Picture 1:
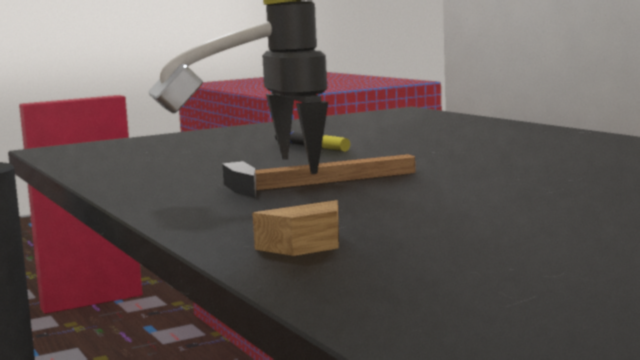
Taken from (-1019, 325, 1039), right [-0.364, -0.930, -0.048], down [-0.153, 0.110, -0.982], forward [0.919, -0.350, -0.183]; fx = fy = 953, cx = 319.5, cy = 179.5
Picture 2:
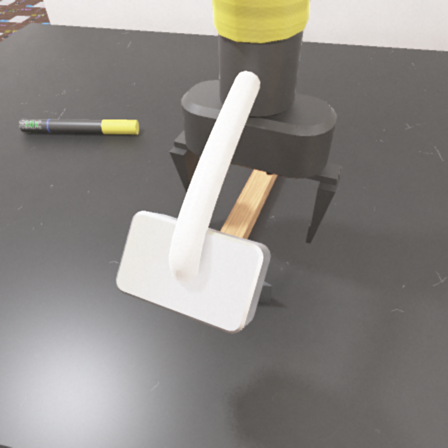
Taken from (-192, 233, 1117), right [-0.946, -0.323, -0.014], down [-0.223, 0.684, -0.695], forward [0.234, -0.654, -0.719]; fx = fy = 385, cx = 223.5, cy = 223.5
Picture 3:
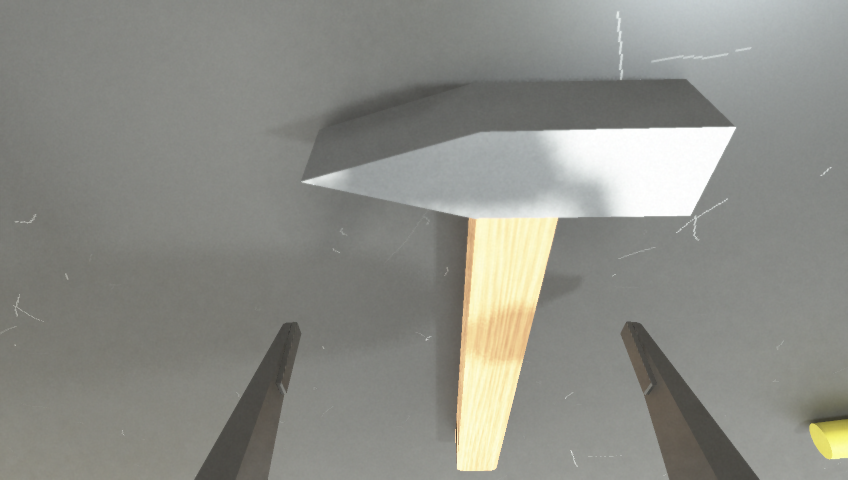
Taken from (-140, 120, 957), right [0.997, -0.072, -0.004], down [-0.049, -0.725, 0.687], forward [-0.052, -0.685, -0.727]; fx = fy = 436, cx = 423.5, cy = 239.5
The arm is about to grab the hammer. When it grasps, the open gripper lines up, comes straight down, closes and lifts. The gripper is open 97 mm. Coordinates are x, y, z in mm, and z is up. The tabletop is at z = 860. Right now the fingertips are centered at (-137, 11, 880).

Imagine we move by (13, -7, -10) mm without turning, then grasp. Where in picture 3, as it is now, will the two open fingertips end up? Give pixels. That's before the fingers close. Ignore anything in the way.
(351, 312) and (649, 311)

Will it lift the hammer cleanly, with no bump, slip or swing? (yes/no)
yes

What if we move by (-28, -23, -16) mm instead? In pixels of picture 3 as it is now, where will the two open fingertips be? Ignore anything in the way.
(250, 330) and (514, 329)

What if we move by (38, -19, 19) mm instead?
(431, 413) and (763, 413)

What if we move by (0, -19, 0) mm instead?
(315, 361) and (608, 361)

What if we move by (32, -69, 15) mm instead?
(421, 464) and (677, 465)
